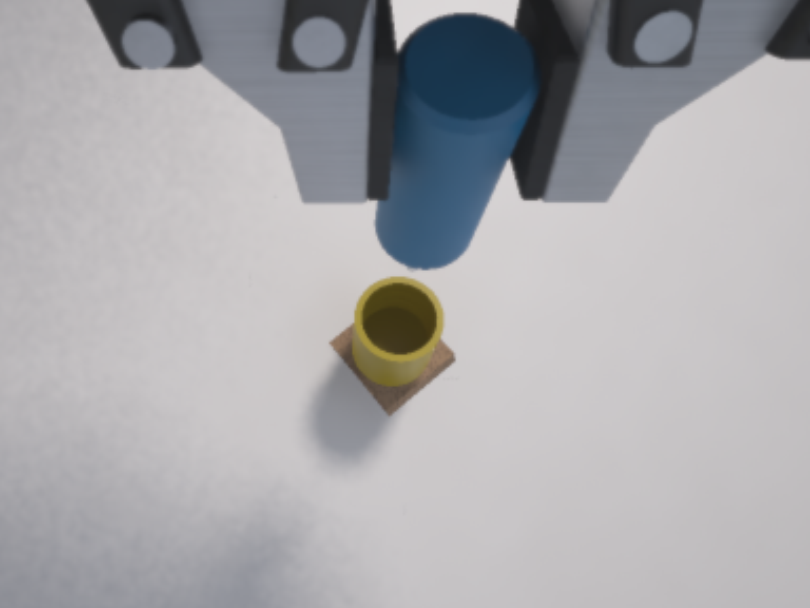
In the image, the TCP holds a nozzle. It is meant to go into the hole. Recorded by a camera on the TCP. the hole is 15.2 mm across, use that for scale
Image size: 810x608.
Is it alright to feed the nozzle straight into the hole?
Yes. It's lined up and straight, so push it straight in.
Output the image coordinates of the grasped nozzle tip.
(412, 266)
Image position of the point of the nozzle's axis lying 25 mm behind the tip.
(432, 196)
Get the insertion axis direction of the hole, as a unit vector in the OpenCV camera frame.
[0.05, 0.31, 0.95]
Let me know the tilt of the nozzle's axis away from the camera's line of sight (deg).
23
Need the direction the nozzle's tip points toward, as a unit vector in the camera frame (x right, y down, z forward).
[0.04, 0.31, 0.95]
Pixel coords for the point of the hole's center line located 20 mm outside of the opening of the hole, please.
(408, 282)
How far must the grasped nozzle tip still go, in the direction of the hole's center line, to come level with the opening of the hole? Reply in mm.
24 mm
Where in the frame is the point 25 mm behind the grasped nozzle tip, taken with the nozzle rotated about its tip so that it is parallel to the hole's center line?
(430, 196)
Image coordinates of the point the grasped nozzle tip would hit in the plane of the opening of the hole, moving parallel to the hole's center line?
(400, 311)
